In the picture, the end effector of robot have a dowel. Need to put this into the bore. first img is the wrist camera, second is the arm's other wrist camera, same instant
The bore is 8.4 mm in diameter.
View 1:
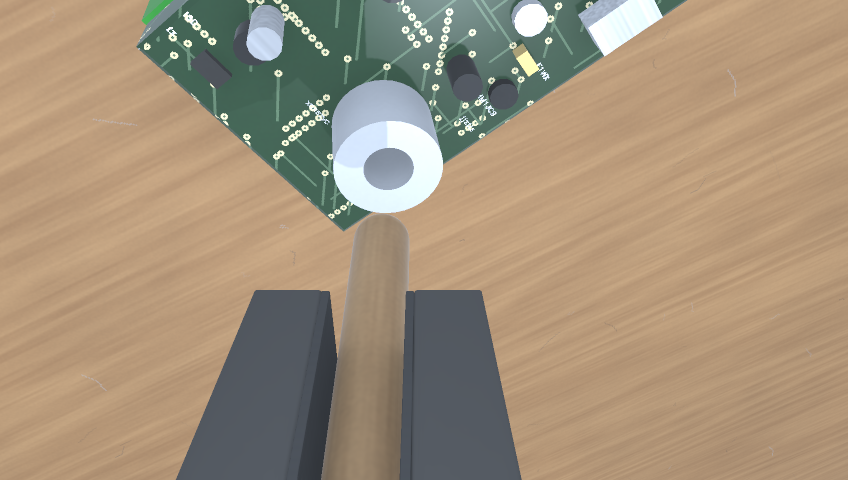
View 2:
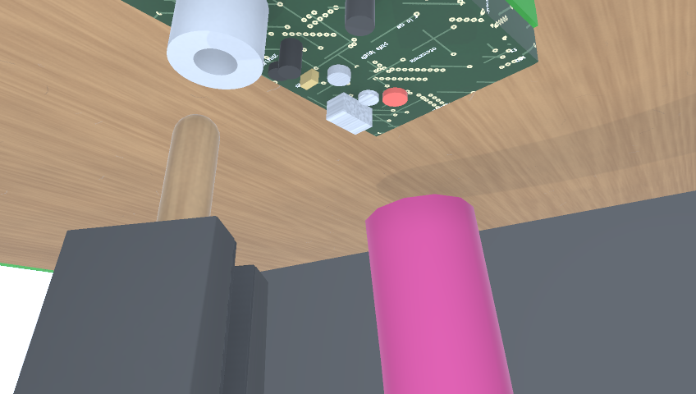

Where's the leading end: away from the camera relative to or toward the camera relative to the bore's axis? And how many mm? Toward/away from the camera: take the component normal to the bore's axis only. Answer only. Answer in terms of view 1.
away, 0.4 mm

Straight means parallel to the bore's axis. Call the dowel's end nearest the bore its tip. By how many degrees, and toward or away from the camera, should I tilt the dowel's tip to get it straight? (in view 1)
4 degrees, toward the camera.

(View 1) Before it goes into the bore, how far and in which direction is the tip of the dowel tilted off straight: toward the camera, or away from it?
4° away from the camera

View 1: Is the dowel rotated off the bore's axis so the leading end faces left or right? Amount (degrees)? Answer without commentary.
right, 7°

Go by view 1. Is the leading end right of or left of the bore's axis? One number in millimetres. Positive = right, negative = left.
-2.1

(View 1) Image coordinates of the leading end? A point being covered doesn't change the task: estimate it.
(382, 225)

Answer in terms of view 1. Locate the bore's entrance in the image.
(388, 169)

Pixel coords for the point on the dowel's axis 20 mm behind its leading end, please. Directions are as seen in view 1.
(375, 318)

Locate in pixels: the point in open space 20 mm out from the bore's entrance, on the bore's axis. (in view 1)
(400, 247)

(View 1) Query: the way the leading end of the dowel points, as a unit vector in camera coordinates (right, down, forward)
[0.00, -0.60, 0.80]

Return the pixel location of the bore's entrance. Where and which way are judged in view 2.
(215, 62)

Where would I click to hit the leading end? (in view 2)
(199, 119)

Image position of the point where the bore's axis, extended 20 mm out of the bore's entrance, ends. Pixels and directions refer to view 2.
(202, 154)

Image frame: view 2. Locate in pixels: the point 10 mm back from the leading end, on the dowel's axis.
(192, 165)

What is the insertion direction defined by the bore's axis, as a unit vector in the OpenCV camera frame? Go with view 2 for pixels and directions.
[0.02, -0.92, 0.39]

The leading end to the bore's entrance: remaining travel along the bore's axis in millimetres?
13.9 mm

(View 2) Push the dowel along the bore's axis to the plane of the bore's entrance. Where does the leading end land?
(208, 55)

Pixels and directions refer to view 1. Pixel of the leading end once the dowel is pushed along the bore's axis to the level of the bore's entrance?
(376, 172)

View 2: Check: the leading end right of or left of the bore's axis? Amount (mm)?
left, 1.4 mm

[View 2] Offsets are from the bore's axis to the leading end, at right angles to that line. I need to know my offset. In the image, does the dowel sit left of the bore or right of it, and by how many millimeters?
Left of it, 1.4 mm

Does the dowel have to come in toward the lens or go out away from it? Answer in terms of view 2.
out

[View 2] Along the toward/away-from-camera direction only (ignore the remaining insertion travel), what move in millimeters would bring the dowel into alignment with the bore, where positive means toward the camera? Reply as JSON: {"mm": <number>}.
{"mm": -1.6}
